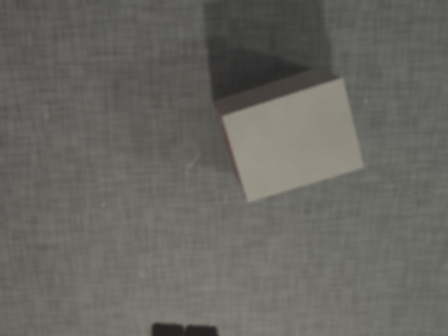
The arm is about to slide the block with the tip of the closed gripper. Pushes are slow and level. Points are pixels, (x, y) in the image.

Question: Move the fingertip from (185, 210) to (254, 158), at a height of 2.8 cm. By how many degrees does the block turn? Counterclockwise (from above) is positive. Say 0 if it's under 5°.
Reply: 0
